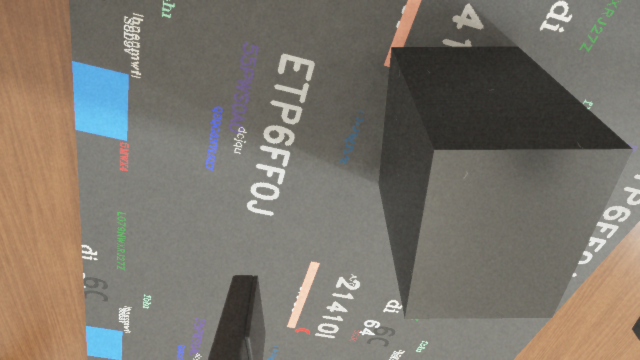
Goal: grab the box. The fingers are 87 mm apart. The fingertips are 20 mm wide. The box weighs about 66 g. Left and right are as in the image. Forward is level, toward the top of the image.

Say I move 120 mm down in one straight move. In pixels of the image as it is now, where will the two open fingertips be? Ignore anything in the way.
[288, 87] and [483, 85]

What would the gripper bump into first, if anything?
The box
